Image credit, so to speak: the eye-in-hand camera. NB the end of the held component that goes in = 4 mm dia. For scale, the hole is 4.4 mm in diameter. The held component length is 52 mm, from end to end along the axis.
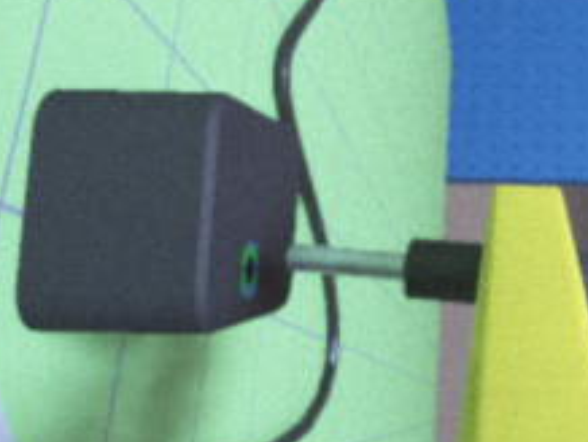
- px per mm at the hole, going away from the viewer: 2.1
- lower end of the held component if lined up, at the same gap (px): (292, 270)
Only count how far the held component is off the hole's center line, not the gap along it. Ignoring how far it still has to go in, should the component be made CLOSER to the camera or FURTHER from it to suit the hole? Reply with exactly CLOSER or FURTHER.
FURTHER
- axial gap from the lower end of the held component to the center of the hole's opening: 6.3 mm
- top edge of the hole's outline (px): (250, 255)
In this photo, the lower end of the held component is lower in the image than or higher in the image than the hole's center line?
higher
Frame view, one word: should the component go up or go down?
down
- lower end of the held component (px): (288, 257)
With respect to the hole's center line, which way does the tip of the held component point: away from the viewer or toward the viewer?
away
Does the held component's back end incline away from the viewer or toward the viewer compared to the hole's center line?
toward
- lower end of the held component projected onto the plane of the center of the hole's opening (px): (244, 256)
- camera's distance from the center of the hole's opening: 12.4 cm
